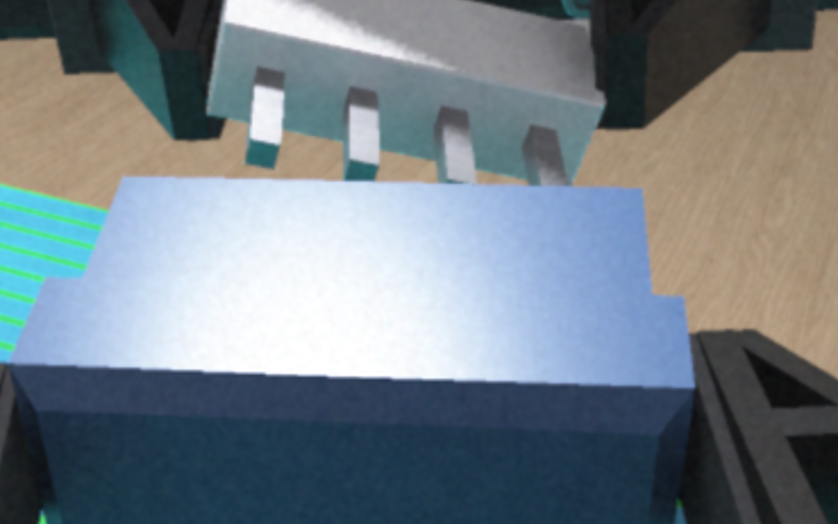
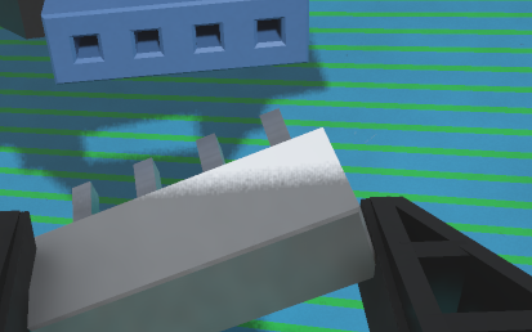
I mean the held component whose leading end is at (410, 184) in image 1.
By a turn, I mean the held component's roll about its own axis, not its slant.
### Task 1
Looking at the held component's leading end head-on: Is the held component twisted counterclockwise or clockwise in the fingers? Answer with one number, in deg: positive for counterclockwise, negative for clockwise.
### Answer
-19
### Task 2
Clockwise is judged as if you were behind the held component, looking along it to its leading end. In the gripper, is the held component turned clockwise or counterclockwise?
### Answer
Counterclockwise
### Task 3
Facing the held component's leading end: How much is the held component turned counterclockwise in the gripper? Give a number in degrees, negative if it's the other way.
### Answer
-19
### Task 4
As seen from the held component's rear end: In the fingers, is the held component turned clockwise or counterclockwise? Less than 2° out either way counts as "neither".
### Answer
Counterclockwise
